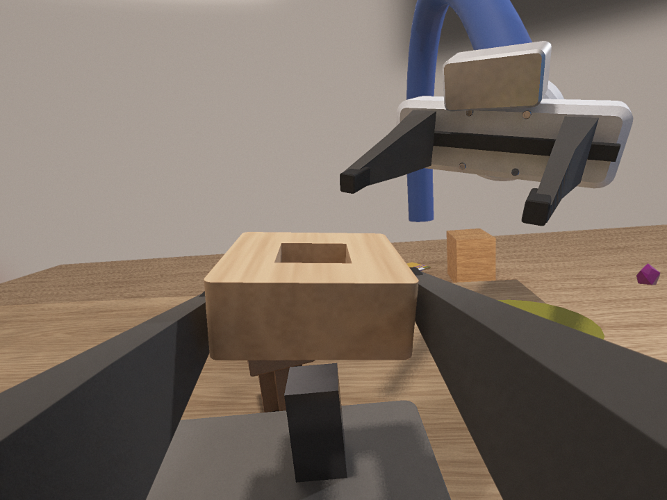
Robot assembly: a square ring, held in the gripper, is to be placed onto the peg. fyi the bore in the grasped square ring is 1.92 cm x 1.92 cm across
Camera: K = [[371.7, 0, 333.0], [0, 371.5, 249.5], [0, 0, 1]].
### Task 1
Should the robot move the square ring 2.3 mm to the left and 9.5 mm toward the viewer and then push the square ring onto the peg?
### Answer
No. That move goes the wrong way. Tilt the square ring's top 6° to the left and 4° away from the viewer, pivoting on its leading end. Shift the square ring 2.3 mm to the left and 9.5 mm away from the viewer. Then slide it straight on.
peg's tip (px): (312, 378)
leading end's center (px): (313, 315)
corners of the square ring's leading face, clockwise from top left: (245, 285), (380, 286), (413, 360), (207, 361)
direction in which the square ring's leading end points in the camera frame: [-0.02, 0.96, 0.27]
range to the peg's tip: 12.8 cm
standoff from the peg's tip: 25.1 mm
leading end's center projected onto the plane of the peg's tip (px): (321, 393)
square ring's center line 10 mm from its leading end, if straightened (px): (309, 281)
